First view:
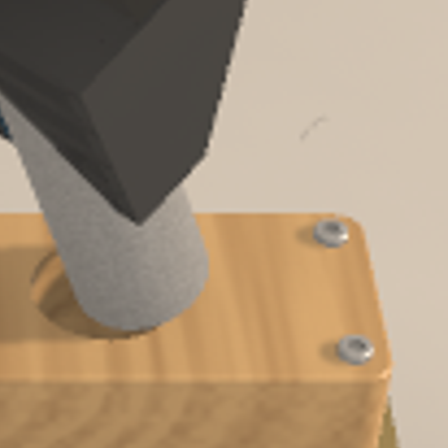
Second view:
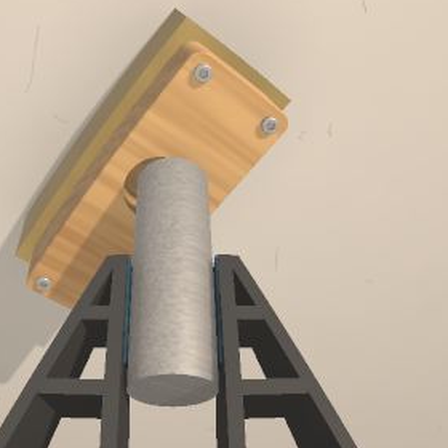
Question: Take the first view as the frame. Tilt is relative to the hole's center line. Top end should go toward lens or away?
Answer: away
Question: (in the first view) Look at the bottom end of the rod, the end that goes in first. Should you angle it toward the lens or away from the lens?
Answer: toward
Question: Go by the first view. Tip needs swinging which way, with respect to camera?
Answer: Toward the camera.
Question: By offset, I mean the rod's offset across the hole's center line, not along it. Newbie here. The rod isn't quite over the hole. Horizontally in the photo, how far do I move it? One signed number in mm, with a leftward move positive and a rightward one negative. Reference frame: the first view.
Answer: +5.4 mm
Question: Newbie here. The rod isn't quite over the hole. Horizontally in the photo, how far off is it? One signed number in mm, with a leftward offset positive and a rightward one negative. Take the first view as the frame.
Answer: -5.4 mm
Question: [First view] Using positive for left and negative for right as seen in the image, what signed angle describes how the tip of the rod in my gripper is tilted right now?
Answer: -18°
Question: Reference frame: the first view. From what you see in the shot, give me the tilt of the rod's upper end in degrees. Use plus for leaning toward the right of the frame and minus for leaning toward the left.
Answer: -18°
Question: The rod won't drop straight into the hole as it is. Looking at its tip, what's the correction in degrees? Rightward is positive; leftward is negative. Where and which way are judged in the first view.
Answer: -18°
